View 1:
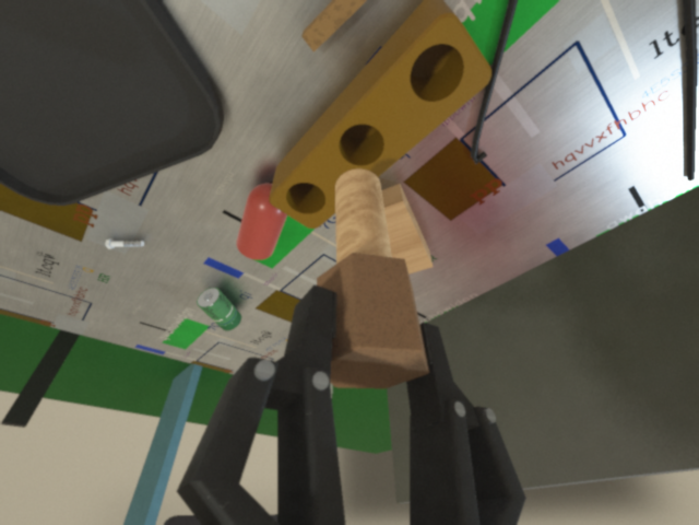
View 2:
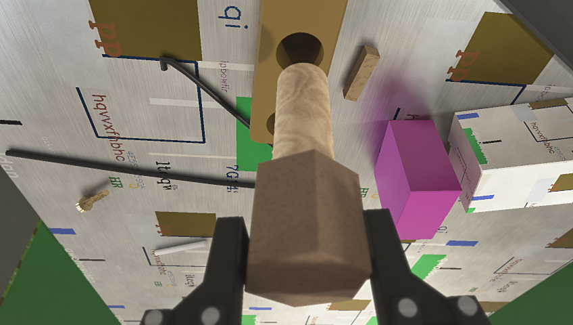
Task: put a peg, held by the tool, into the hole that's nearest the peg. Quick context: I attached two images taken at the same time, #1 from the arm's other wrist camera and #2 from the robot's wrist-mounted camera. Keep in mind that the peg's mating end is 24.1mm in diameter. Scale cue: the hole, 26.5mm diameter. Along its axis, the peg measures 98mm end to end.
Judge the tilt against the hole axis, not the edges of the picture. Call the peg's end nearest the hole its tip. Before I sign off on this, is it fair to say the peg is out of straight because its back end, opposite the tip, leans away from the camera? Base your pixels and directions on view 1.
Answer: Yes
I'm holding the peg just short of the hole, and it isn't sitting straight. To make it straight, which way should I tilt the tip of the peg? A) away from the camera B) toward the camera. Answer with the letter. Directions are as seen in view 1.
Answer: A
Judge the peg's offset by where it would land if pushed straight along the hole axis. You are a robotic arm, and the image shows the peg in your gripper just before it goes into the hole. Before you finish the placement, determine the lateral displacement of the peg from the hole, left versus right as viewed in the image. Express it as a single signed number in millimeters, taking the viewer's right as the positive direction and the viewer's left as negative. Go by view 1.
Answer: -3.2 mm
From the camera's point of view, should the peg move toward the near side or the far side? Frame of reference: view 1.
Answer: Toward the near side.
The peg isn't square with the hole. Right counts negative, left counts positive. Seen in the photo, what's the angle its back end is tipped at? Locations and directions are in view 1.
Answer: -2°
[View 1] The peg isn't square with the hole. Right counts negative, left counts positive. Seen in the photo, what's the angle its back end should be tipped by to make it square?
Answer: 2°
